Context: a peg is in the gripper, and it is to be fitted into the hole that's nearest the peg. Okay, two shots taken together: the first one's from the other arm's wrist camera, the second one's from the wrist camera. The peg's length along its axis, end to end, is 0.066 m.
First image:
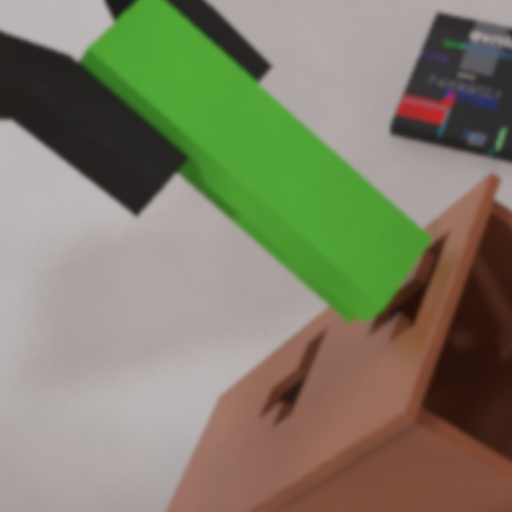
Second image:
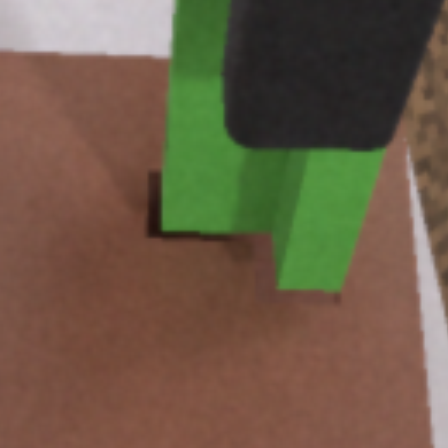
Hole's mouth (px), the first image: [403, 298]
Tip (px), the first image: [382, 293]
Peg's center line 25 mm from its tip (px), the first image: [277, 201]
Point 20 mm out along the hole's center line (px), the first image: [310, 240]
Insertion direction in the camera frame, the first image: [0.82, 0.53, 0.20]
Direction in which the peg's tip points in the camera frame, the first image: [0.75, 0.66, 0.08]
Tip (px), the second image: [246, 210]
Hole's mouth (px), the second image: [240, 207]
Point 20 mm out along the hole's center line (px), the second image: [257, 142]
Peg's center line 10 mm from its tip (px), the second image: [254, 162]
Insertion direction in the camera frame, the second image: [0.01, 0.52, 0.86]
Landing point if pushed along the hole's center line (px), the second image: [243, 222]
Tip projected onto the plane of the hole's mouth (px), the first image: [400, 305]
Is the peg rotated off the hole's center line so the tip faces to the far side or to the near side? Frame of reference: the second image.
Near side
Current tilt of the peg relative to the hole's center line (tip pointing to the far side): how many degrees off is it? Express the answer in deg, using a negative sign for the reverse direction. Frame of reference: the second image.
-11
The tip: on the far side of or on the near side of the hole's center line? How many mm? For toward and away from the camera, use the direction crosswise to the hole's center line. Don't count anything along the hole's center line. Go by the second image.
1.6 mm to the near side
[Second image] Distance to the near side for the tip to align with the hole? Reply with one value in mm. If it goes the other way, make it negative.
-1.6
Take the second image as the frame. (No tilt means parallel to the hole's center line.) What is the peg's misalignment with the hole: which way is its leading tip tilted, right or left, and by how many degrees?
Right, 3 degrees
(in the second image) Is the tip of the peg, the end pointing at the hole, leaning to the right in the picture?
Yes
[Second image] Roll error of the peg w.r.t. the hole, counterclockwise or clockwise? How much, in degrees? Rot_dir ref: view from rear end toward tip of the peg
2° counterclockwise
